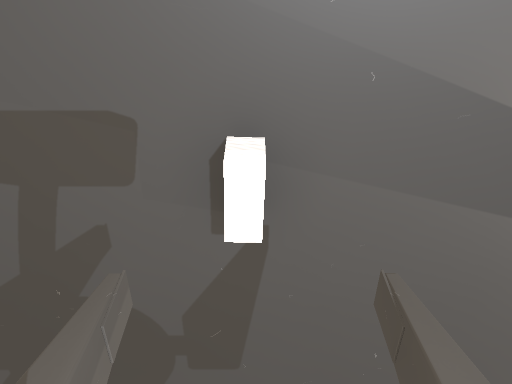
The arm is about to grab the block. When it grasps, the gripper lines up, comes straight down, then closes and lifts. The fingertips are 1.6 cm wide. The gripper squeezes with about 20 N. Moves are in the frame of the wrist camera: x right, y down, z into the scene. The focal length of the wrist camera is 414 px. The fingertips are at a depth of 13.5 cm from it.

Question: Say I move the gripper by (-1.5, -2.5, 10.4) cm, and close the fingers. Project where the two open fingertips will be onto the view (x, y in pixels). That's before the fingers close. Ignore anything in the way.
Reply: (159, 203) and (299, 203)

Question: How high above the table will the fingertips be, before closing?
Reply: 1.0 cm

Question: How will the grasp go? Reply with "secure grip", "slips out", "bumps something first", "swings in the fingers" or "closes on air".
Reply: secure grip

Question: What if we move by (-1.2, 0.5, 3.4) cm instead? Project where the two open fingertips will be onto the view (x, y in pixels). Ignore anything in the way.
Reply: (125, 279) and (322, 279)

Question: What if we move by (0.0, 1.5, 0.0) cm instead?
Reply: (129, 334) and (376, 333)

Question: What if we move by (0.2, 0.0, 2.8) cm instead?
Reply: (157, 271) and (362, 270)
